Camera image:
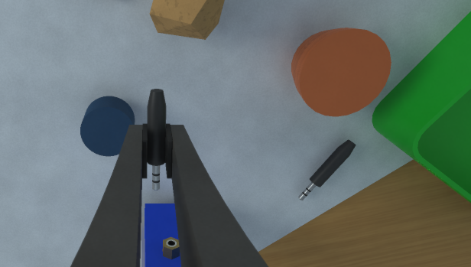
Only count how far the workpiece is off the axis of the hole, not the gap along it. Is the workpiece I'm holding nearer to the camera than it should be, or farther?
It's nearer than it should be.
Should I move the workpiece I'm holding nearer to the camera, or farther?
I should move it farther.
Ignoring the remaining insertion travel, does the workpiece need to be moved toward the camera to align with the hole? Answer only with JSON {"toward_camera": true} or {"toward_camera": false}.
{"toward_camera": false}
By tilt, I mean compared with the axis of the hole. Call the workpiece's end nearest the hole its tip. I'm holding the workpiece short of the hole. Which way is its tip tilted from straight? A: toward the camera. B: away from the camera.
A
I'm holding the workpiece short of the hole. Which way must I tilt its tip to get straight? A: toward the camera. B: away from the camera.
B
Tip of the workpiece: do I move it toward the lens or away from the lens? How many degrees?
Away from the lens, 3°
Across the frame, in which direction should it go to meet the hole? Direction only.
right
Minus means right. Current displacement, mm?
9 mm
